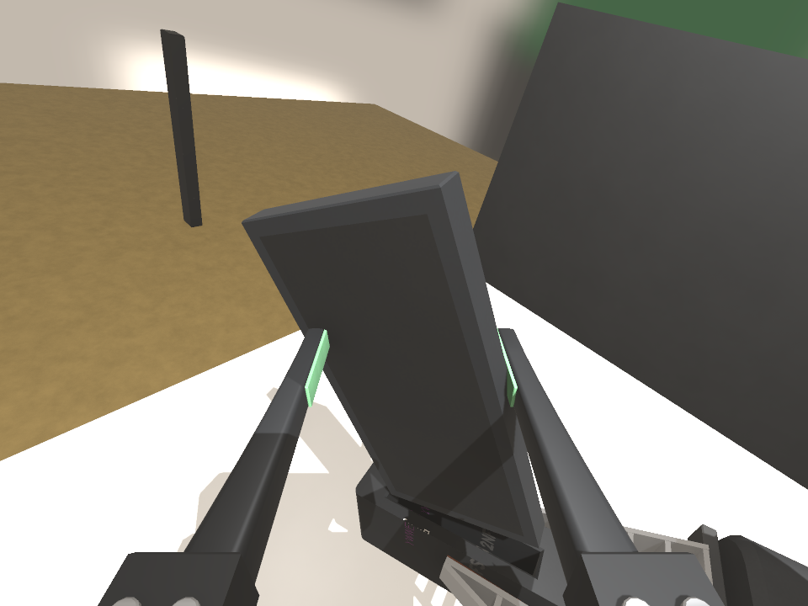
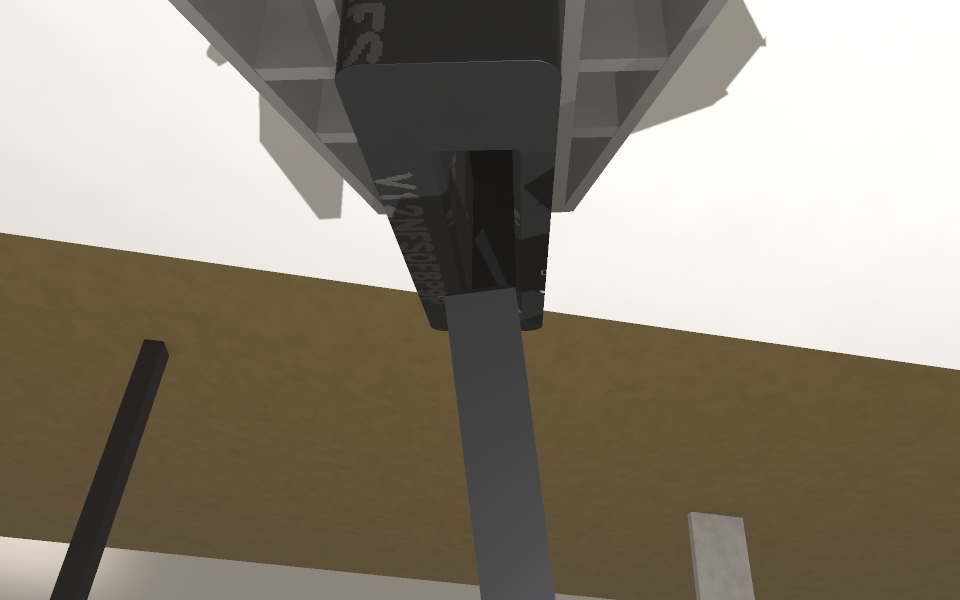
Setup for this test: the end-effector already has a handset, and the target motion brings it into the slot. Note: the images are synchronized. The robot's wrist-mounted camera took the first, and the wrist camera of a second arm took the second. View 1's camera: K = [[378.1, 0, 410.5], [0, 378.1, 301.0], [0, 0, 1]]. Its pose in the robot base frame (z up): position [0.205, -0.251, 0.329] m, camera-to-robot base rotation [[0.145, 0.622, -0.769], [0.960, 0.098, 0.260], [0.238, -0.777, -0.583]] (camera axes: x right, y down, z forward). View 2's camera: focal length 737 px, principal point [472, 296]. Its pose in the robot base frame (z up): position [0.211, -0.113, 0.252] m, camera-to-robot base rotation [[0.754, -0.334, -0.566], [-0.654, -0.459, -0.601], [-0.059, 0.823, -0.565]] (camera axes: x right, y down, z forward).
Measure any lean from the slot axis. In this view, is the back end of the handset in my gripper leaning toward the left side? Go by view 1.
Yes
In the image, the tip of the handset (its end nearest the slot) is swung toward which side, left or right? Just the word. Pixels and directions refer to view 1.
right
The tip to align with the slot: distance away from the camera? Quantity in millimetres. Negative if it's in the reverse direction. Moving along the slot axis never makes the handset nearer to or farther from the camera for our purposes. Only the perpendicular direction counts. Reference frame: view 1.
0
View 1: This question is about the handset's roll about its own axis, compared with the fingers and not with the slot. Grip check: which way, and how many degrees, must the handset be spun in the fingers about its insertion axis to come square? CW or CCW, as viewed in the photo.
CCW 29.3°
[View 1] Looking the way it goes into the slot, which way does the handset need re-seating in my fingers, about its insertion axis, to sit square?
Counterclockwise
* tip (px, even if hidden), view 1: [460, 508]
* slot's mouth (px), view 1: [459, 521]
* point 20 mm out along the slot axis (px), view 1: [462, 491]
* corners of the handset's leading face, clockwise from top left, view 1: [401, 478], [543, 525], [538, 547], [393, 494]
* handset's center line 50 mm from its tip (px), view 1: [424, 420]
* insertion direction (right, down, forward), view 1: [0.00, 0.86, 0.52]
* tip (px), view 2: [485, 302]
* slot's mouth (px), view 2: [486, 251]
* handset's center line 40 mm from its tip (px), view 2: [516, 552]
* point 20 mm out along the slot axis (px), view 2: [485, 368]
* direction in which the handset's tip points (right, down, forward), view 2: [-0.12, -0.99, 0.07]
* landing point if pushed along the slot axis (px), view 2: [485, 251]
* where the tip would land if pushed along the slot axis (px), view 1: [459, 521]
